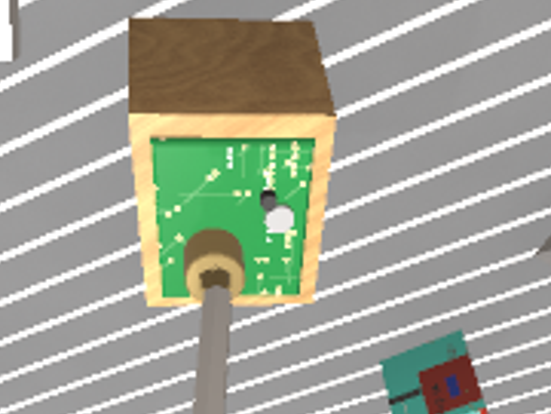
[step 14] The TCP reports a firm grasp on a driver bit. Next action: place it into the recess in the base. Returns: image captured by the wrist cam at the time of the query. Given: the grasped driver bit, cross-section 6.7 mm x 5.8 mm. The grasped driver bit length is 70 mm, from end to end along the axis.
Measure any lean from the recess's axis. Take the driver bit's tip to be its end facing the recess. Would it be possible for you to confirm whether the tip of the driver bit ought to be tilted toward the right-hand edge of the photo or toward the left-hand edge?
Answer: It ought to be tilted toward the left-hand edge.
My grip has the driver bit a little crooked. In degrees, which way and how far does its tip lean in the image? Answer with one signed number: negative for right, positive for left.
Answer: -6.3°
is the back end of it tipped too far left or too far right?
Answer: left
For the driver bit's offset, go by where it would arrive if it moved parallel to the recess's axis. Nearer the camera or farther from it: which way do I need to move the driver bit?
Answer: Farther from it.
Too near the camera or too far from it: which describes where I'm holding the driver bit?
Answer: Too near the camera.
